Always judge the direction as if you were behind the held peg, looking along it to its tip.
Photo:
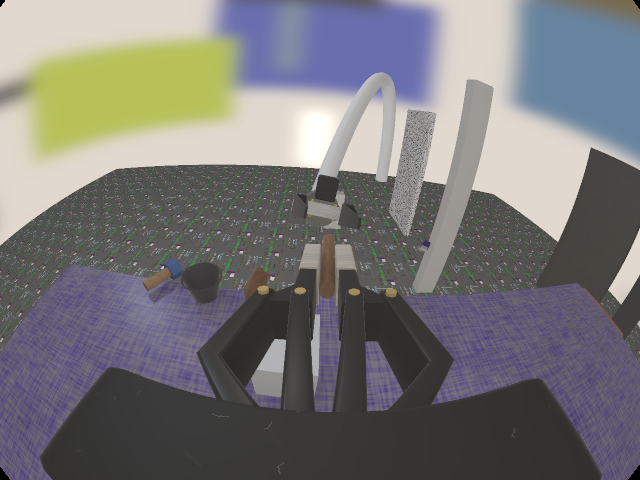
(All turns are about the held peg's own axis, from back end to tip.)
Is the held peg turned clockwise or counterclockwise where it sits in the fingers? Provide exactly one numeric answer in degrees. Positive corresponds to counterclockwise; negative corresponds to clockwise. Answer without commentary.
-8
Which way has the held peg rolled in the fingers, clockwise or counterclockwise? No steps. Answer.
Clockwise
